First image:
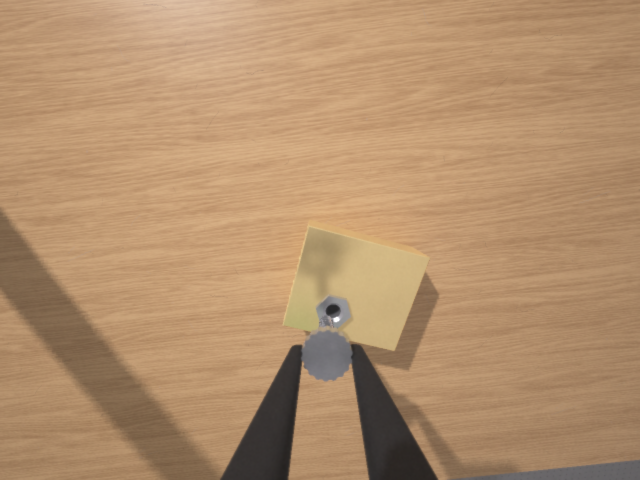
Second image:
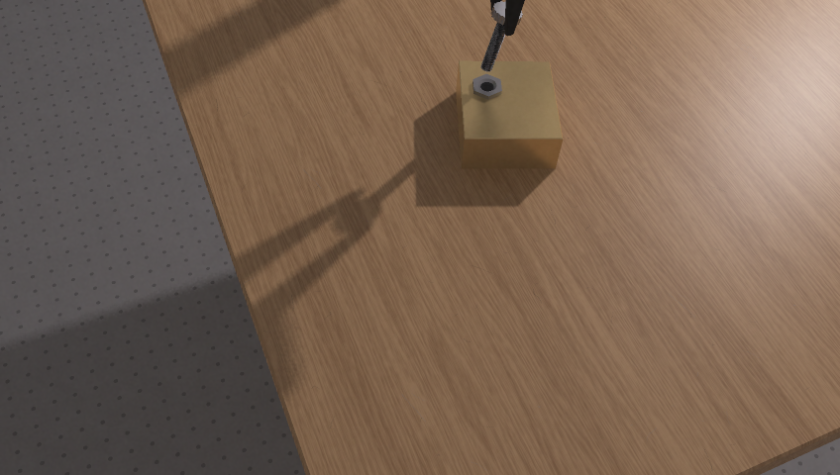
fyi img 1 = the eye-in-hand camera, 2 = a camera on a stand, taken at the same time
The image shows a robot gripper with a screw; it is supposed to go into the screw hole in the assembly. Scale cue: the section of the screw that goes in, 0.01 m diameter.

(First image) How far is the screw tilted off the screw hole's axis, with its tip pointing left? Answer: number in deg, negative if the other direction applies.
-1

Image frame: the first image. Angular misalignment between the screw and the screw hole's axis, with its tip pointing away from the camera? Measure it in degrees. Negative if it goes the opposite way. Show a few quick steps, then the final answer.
Tip at (326, 322)
50 mm back along its center line: (326, 350)
If it were straight, that would be at (330, 373)
The difference has a component of 21.5 px towards the camera
At about 1.76 px/mm, that's 21.5 / 1.76 = 12.2 mm
Its back end leans asin(12.2 / 50) = 14° that way, so its tip points away from the camera
Answer: +14

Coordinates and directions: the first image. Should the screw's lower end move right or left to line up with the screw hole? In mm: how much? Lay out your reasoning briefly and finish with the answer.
Tip at (326, 322), screw hole at (333, 312)
Gap along the axis ≈ 13.3 mm
Pushed straight in, it lands at (325, 313)
Its miss has a component of 8.0 px left
Scale that way ≈ 1.35 px/mm
Offset = 8.0 / 1.35 = 5.9 mm
Answer: 5.9 mm right
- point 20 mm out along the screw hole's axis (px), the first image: (335, 326)
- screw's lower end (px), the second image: (486, 68)
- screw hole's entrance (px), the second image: (487, 84)
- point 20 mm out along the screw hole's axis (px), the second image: (489, 66)
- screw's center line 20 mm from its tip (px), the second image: (493, 48)
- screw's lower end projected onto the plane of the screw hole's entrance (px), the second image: (484, 80)
